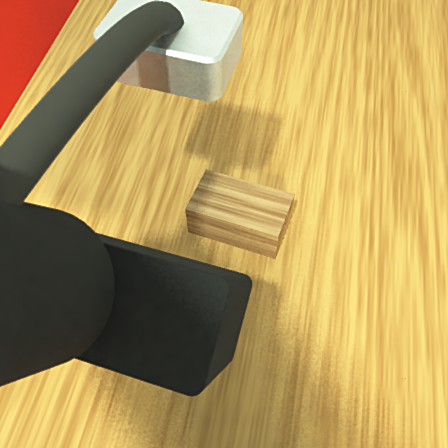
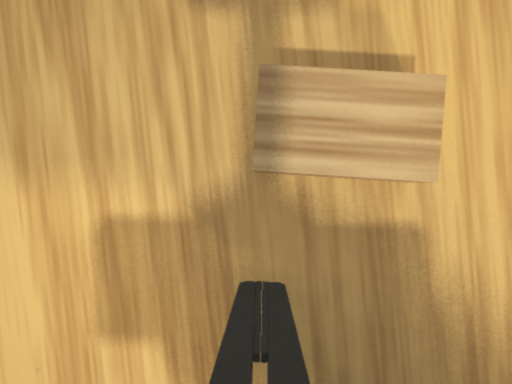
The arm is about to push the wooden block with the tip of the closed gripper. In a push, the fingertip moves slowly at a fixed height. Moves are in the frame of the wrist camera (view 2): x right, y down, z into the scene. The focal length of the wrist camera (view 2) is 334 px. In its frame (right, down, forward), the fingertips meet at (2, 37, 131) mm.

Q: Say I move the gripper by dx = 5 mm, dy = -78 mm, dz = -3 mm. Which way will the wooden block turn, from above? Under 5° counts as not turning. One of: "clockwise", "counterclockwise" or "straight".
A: clockwise

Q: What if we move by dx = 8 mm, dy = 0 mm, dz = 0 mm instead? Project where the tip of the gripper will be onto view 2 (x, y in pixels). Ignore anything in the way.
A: (281, 285)
